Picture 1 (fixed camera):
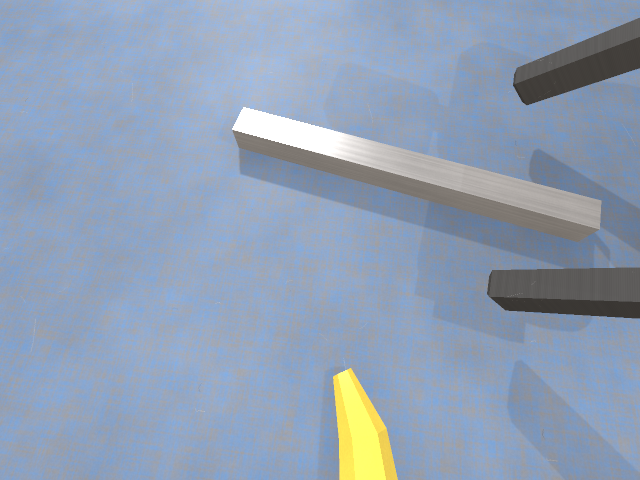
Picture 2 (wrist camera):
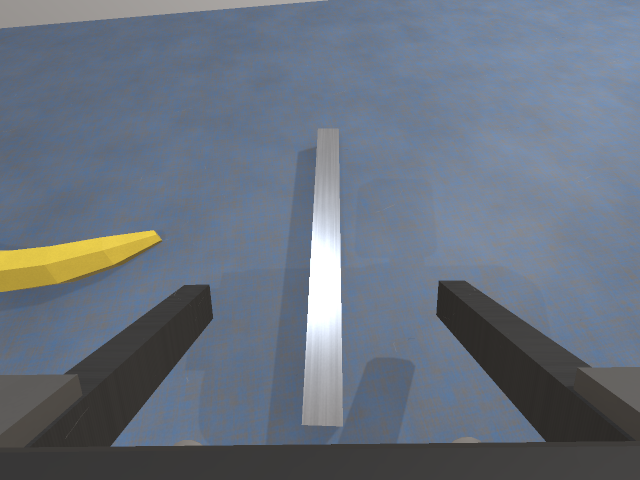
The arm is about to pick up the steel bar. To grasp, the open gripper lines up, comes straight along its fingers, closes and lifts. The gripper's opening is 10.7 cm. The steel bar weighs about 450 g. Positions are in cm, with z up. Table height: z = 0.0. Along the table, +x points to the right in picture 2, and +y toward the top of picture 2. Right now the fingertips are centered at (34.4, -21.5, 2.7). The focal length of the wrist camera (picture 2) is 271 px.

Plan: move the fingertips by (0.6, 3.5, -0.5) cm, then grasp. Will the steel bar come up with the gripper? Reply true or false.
false

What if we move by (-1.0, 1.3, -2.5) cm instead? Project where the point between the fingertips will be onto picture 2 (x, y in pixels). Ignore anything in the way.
(307, 293)

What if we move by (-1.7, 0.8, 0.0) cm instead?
(289, 283)

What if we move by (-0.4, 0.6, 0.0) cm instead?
(314, 286)

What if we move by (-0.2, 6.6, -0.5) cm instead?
(319, 201)
